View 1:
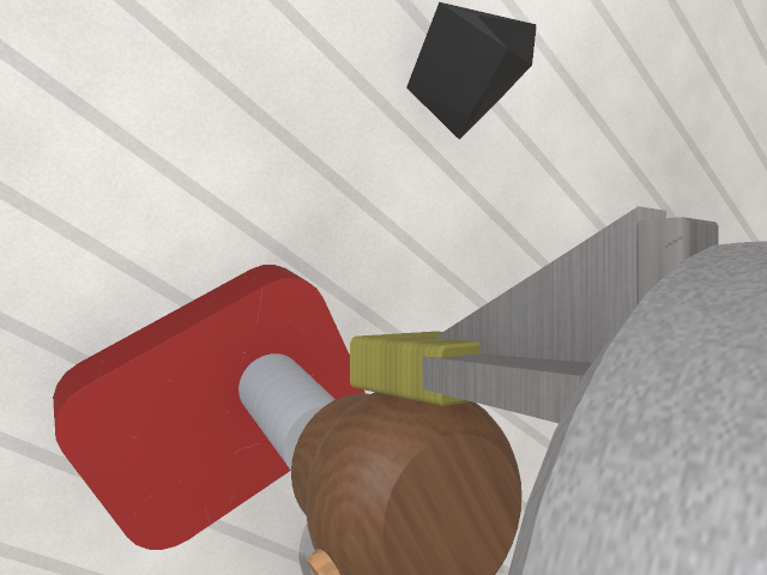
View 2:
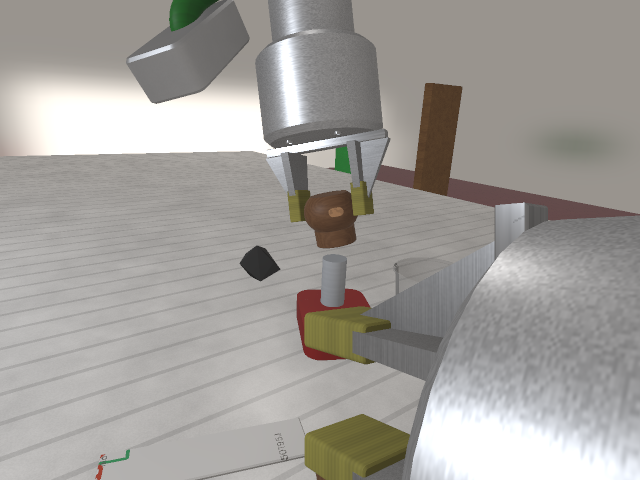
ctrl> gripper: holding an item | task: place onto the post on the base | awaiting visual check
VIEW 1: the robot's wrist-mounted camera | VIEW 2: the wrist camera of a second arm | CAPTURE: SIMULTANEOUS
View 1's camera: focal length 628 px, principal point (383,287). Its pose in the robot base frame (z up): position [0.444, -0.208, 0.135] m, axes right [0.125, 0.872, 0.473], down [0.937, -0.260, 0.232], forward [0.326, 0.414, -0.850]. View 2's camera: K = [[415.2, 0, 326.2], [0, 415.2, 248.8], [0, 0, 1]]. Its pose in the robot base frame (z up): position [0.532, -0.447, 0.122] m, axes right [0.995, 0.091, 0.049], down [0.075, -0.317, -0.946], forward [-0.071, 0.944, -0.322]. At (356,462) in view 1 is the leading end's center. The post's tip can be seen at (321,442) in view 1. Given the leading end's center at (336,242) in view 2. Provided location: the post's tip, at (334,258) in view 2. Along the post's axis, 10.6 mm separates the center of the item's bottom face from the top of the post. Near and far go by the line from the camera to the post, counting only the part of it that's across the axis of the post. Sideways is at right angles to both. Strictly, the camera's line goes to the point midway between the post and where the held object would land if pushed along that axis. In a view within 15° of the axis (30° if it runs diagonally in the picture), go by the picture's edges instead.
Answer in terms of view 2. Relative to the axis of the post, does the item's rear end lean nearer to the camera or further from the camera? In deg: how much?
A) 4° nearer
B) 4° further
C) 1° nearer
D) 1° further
B

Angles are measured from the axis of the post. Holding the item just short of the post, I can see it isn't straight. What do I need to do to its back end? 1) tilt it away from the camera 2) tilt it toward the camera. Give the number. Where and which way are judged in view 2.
2

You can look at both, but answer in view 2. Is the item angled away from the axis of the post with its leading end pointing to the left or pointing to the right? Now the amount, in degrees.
Right, 13°

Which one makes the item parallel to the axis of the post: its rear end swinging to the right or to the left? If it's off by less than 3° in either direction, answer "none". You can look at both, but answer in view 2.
Right

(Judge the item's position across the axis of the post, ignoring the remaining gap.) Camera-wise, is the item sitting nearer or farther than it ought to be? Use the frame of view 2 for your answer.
farther

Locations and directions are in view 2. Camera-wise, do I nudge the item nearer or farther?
nearer
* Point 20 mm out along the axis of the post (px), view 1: (363,489)
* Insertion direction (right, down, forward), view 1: [-0.47, -0.23, 0.85]
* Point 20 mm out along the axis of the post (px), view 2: (336,230)
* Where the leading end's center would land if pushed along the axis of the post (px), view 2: (335,256)
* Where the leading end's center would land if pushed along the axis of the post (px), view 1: (334,439)
